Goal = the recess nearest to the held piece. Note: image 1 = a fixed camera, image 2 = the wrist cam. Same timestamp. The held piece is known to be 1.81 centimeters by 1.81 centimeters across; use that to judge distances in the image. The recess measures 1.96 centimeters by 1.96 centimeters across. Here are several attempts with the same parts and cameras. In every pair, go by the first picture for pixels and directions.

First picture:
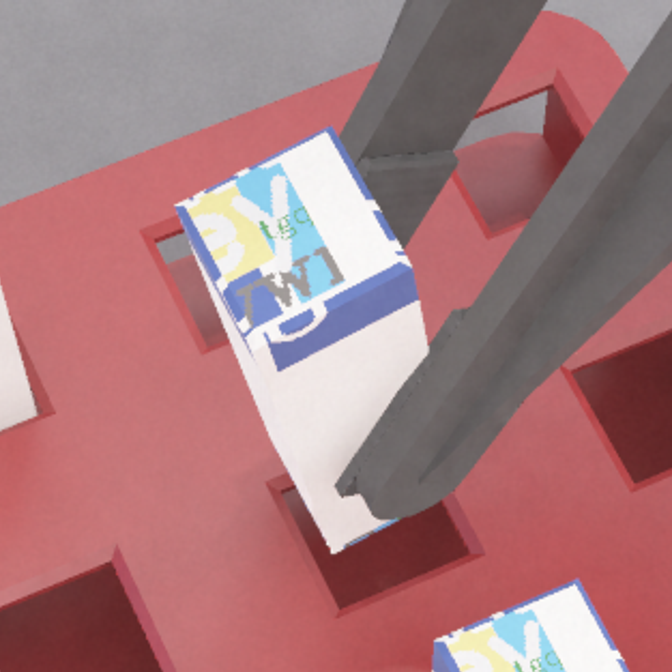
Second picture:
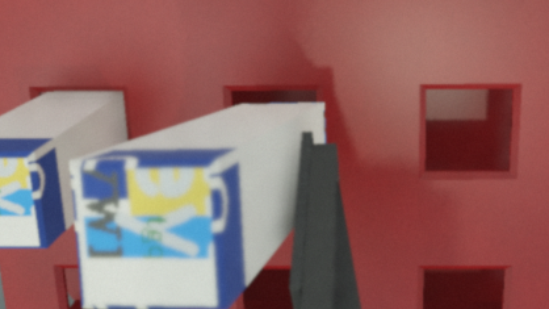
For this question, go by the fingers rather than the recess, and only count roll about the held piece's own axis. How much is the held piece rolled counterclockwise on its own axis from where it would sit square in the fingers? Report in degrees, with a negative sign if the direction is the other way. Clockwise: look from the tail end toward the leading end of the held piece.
0
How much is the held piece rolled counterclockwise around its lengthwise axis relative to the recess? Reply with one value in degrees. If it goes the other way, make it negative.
+2
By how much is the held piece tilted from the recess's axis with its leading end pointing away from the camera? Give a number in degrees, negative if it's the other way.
+9
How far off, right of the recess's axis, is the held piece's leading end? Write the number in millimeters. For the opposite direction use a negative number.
-1
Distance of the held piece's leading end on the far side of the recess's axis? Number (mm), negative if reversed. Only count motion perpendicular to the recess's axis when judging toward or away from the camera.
+3
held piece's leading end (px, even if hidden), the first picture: (363,466)
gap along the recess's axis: 9 mm

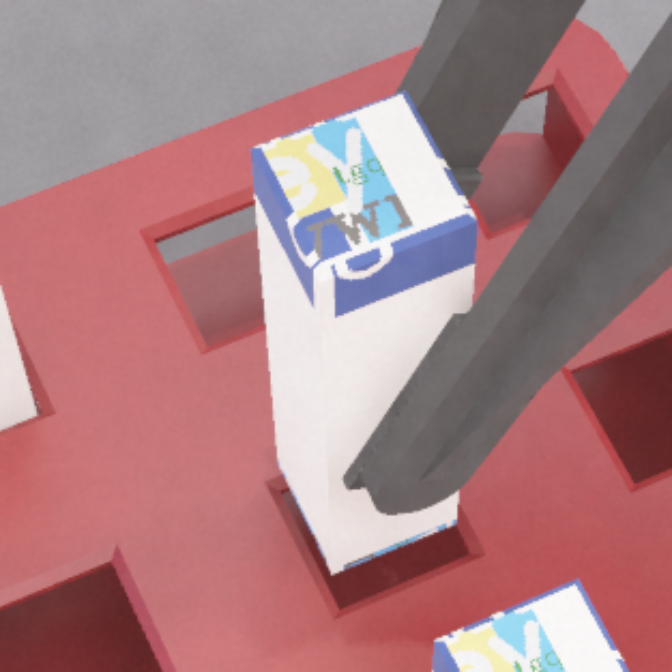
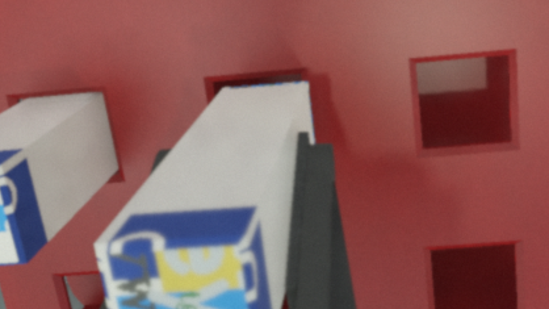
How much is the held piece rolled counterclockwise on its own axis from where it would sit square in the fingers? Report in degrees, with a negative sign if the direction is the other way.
+2
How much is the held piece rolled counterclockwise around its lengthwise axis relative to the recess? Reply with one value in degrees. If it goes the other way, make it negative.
-1
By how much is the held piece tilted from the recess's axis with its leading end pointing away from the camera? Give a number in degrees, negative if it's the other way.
0
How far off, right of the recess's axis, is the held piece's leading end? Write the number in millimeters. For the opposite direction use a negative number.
-1
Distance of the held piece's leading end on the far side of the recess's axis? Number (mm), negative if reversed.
+2
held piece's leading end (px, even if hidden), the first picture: (366,496)
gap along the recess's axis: 2 mm

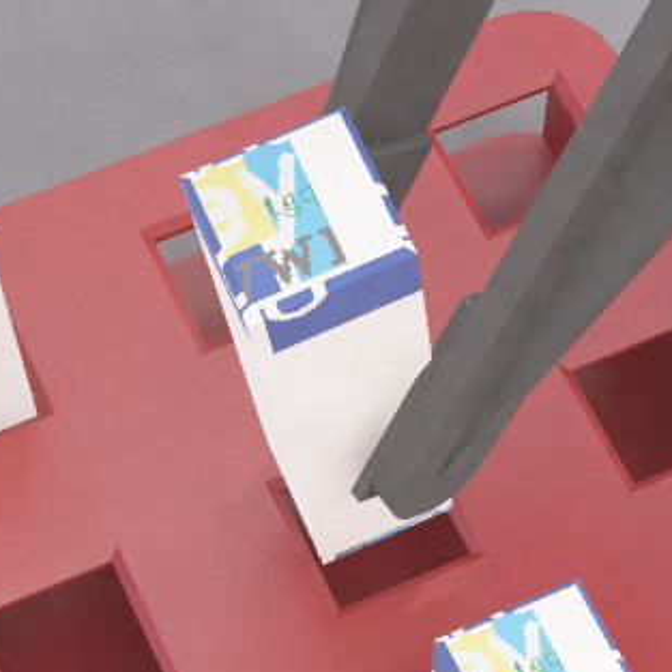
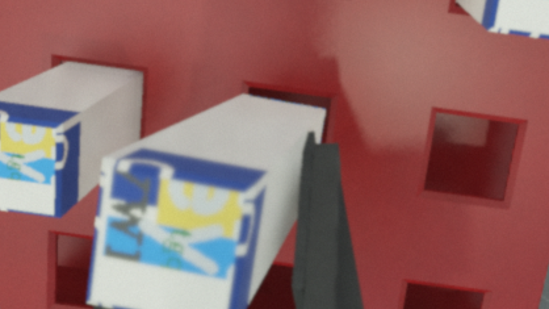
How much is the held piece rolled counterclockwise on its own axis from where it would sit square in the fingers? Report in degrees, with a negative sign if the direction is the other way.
-12
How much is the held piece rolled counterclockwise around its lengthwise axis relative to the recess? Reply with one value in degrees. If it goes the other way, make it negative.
-2
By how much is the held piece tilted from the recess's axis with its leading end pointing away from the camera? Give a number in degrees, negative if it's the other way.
+6
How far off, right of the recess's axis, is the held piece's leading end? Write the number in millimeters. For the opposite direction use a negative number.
-2
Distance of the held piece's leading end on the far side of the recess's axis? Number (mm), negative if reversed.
-1
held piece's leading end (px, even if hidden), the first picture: (360,478)
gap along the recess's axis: 13 mm
